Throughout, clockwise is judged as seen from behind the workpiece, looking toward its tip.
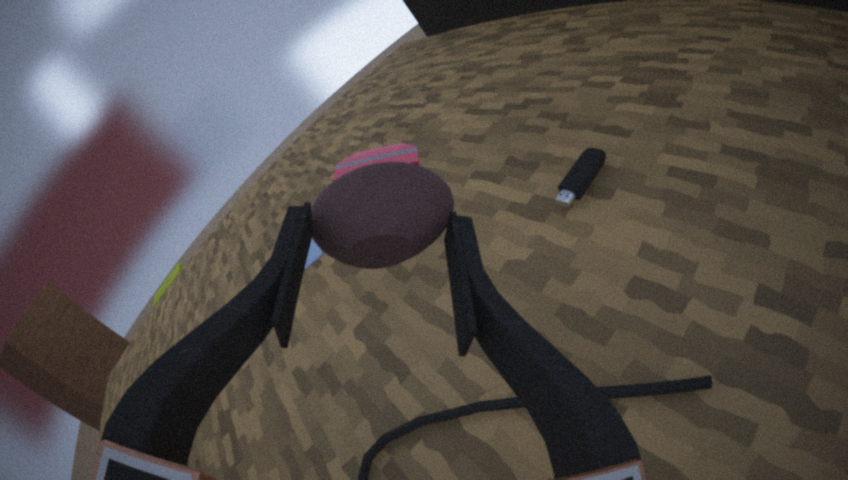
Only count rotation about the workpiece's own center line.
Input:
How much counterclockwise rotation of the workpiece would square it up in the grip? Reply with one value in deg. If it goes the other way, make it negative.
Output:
-18
